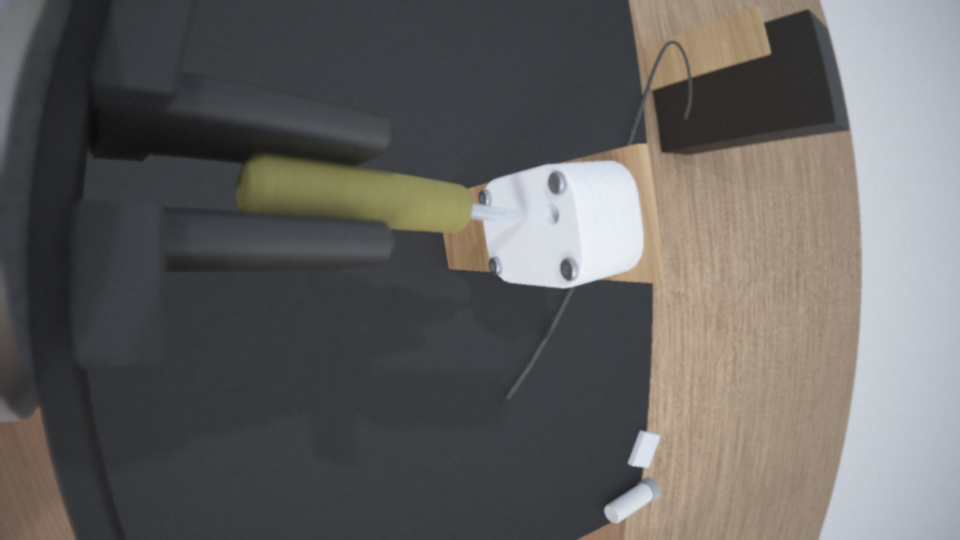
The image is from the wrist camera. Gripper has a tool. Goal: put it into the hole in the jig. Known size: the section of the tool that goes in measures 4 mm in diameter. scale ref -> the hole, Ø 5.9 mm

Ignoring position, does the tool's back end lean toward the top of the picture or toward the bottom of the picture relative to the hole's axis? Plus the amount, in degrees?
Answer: 10° up
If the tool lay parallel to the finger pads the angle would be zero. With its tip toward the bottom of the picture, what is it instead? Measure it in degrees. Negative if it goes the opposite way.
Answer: 0
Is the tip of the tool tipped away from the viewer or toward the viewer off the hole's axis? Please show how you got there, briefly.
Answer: If it were straight, the tool would be seen about 55° from end-on
It's seen about 35° from end-on
Its back end leans 55 - 35 = 20° toward the viewer, so its tip points away from the viewer
=> away
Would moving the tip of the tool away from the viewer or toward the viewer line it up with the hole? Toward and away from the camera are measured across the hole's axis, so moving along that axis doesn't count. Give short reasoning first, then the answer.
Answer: Tip at [526, 218], hole at [552, 213]
Gap along the axis ≈ 0.3 mm
Pushed straight in, it lands at [527, 218]
Its miss has a component of 25.1 px away from the viewer
Scale that way ≈ 2.18 px/mm
Offset = 25.1 / 2.18 = 11.5 mm
=> toward
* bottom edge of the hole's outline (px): [553, 224]
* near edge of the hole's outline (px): [559, 212]
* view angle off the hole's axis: 52°
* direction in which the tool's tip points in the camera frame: [0.66, -0.01, 0.75]
